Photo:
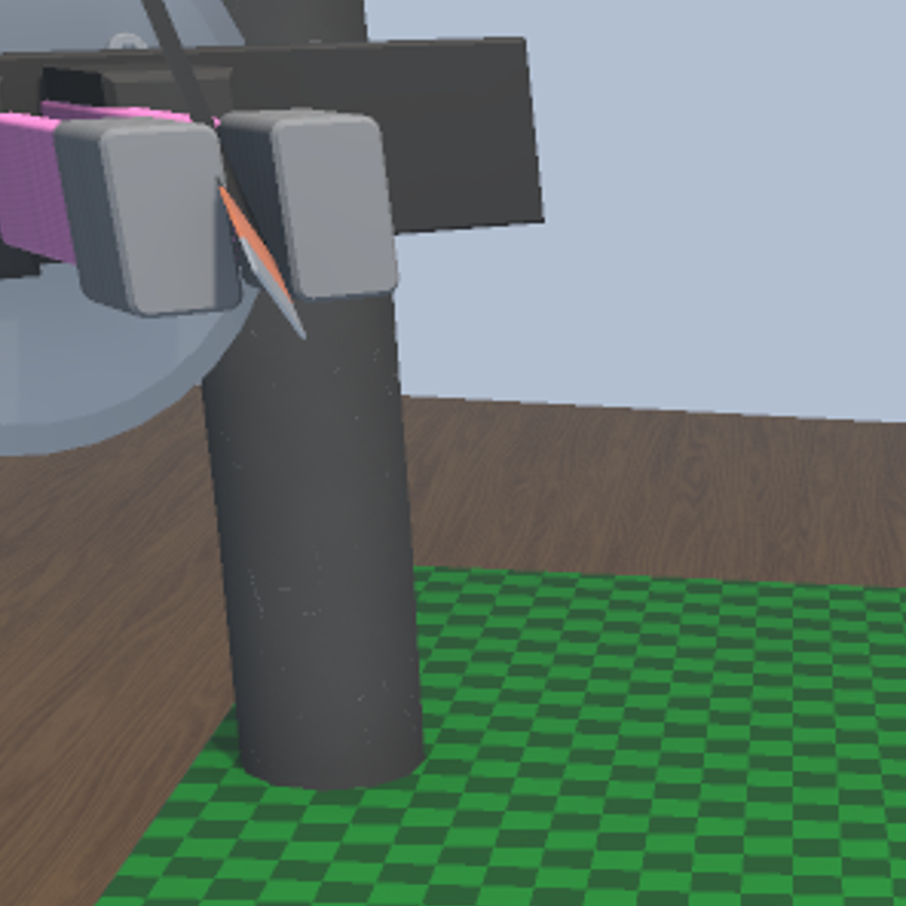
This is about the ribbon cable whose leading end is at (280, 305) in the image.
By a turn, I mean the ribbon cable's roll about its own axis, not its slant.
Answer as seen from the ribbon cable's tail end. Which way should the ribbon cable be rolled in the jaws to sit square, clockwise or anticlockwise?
Anticlockwise

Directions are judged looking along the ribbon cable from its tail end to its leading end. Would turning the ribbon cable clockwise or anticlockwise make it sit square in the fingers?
Anticlockwise

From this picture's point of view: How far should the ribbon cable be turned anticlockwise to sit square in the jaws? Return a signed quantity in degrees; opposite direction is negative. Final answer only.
-32

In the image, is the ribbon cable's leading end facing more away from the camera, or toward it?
Toward

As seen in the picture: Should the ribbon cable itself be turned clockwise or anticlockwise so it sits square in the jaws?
Clockwise
